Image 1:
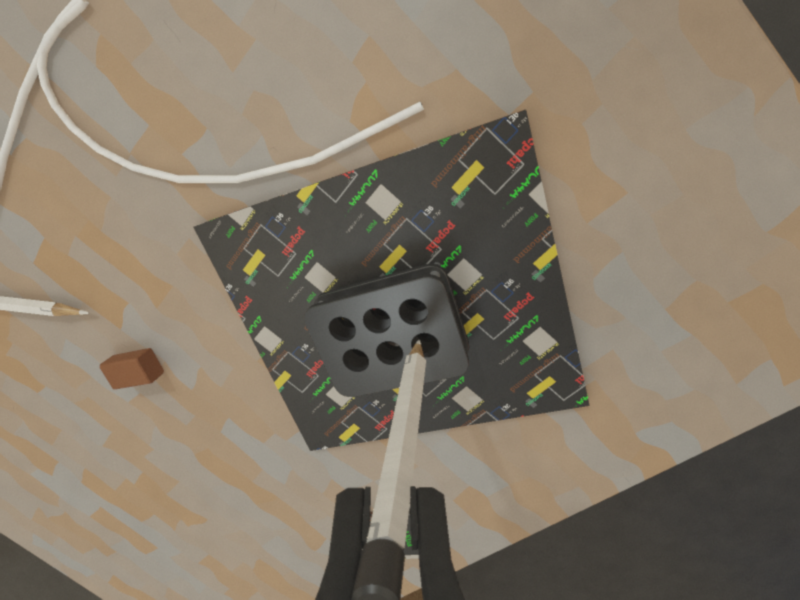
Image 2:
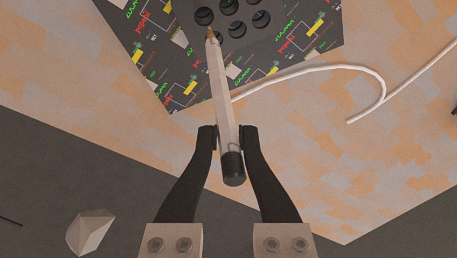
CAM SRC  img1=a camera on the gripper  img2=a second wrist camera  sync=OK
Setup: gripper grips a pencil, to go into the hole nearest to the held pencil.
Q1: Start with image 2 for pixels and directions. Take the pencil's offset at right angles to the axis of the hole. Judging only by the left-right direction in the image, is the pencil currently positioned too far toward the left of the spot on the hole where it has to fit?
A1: No
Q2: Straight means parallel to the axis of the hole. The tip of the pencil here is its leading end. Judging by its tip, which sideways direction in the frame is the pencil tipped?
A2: Right
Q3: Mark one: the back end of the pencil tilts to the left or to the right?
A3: left
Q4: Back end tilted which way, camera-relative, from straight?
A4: Away from the camera.
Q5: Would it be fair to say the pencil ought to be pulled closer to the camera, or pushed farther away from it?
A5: pulled
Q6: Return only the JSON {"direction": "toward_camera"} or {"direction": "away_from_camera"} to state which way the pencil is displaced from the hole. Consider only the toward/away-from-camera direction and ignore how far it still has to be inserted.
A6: {"direction": "away_from_camera"}
